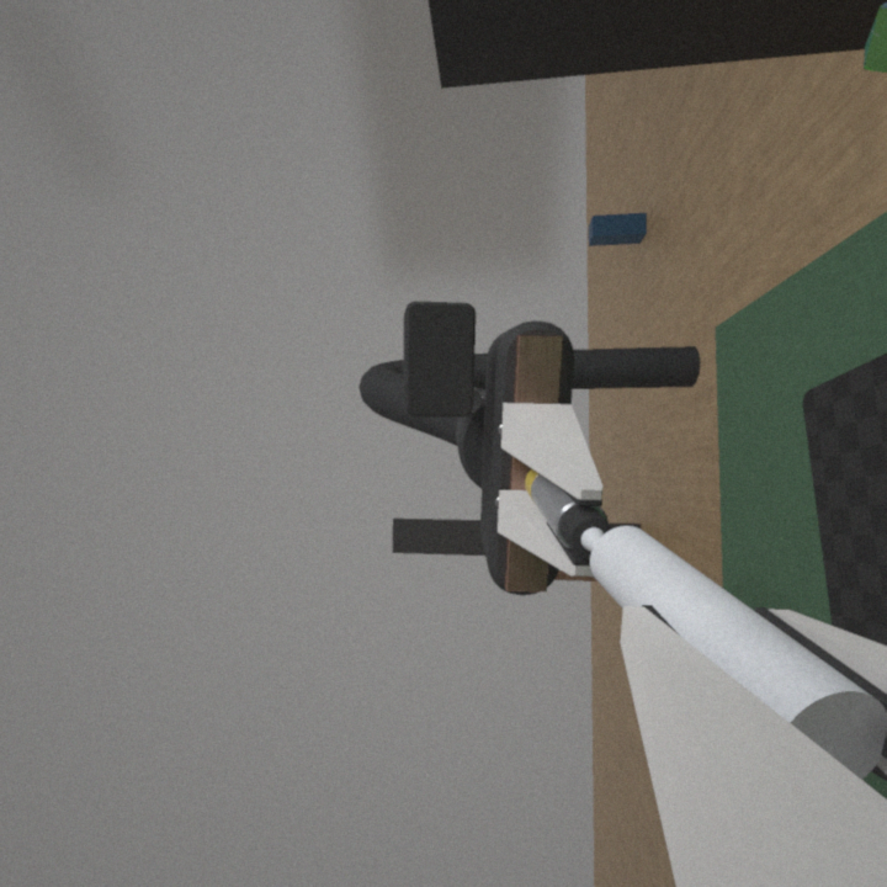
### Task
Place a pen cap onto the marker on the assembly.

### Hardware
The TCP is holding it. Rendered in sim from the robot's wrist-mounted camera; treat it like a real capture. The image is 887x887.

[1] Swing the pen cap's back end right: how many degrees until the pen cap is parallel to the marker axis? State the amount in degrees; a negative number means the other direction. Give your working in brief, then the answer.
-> Leading end at (621, 557)
50 mm back along its center line: (817, 732)
If it were straight, that would be at (772, 720)
The difference has a component of 50.1 px right
At about 7.89 px/mm, that's 50.1 / 7.89 = 6.3 mm
Its back end leans asin(6.3 / 50) = 7° that way, so its leading end points left
=> -7
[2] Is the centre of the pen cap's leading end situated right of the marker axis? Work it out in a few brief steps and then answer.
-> Leading end at (621, 557), marker at (601, 548)
Gap along the axis ≈ 9.7 mm
Pushed straight on, it lands at (607, 541)
Its miss has a component of 5.3 px right
Scale that way ≈ 3.94 px/mm
Offset = 5.3 / 3.94 = 1.3 mm
=> yes
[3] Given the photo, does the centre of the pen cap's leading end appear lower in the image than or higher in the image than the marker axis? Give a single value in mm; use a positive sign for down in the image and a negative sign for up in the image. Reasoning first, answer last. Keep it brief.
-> Leading end at (621, 557), marker at (601, 548)
Gap along the axis ≈ 9.7 mm
Pushed straight on, it lands at (607, 541)
Its miss has a component of 7.3 px up in the image
Scale that way ≈ 3.75 px/mm
Offset = 7.3 / 3.75 = 1.9 mm
=> -1.9
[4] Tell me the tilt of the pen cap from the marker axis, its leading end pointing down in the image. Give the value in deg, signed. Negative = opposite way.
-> -3
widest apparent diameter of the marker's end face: 15 px
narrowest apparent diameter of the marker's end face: 14 px
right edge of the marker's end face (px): (609, 548)
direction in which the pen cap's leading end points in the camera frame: [-0.13, -0.21, 0.97]
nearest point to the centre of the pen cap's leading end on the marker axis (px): (615, 565)
